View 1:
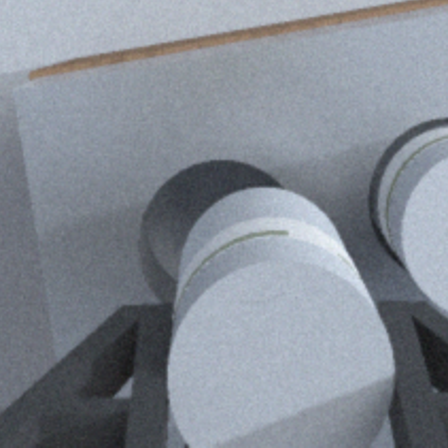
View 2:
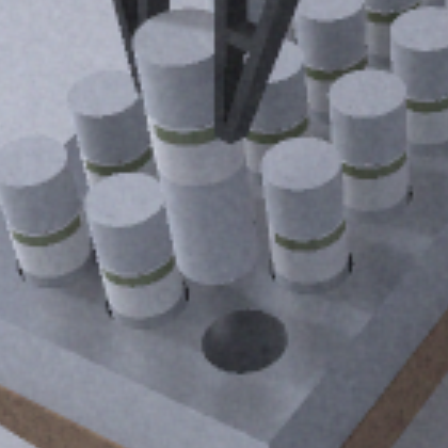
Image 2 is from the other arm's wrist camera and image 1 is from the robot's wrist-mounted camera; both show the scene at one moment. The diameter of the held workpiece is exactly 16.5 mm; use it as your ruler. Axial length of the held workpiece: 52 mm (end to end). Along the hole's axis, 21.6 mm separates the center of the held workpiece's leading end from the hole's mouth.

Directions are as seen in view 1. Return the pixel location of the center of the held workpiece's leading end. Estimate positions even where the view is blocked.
(263, 270)
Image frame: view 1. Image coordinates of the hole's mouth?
(221, 243)
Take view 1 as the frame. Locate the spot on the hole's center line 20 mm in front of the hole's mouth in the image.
(222, 270)
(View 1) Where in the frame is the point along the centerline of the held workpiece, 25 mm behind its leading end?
(270, 312)
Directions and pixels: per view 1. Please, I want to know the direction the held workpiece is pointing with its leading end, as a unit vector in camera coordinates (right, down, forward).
[-0.08, 0.08, 0.99]
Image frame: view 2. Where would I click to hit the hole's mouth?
(244, 341)
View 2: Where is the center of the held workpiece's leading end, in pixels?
(217, 258)
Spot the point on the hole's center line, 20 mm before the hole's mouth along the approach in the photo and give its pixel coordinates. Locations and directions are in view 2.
(233, 272)
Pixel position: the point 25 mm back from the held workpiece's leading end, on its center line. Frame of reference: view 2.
(201, 161)
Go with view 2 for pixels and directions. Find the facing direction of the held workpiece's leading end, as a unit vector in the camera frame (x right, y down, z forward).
[0.10, 0.65, 0.75]
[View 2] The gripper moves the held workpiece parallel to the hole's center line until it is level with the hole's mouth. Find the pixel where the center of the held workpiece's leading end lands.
(230, 332)
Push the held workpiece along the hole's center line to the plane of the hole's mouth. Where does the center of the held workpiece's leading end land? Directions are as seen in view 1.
(257, 241)
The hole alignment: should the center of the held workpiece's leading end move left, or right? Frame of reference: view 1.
Left
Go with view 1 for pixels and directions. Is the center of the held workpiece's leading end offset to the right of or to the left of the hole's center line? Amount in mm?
4.1 mm right
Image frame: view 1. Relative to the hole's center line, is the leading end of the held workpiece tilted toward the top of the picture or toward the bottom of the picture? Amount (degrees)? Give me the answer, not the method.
0 deg
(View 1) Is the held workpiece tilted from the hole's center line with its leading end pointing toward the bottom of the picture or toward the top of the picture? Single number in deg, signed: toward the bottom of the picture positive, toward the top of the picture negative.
0
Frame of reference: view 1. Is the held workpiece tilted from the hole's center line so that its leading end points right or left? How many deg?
0 deg
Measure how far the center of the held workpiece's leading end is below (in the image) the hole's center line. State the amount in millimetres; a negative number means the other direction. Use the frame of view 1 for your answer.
-0.2
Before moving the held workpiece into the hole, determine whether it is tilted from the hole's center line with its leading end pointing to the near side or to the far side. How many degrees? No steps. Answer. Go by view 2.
0 deg
